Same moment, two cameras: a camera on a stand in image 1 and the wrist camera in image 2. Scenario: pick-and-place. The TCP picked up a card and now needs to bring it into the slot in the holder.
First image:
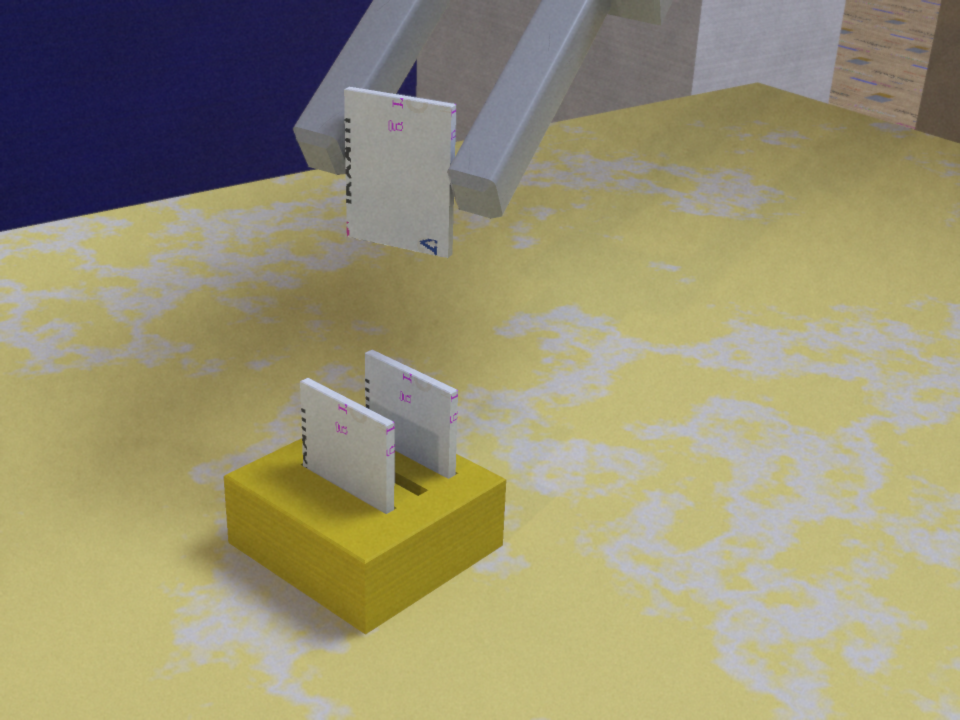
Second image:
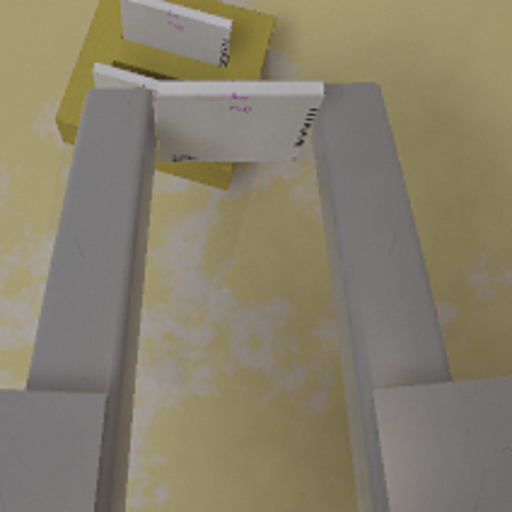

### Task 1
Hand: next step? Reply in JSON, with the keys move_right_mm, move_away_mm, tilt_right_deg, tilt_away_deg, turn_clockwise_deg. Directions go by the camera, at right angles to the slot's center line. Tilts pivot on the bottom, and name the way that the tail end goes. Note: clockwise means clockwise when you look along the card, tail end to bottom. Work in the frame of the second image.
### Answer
{"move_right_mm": -13.5, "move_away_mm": 27.9, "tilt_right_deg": 0, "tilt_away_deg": 0, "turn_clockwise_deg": 17}
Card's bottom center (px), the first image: (398, 246)
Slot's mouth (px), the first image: (379, 468)
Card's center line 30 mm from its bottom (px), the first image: (399, 106)
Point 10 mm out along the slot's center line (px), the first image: (379, 426)
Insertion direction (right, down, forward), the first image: [-0.03, 0.88, 0.47]
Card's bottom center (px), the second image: (226, 156)
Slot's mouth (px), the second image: (163, 80)
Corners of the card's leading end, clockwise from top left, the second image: (158, 150), (294, 150), (295, 161), (158, 162)
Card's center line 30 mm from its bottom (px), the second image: (240, 92)
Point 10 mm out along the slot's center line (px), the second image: (163, 63)
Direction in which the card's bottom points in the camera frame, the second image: [-0.06, 0.42, 0.91]
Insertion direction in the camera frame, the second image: [-0.06, 0.41, 0.91]
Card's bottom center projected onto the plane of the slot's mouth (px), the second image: (216, 206)
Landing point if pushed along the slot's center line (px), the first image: (398, 394)
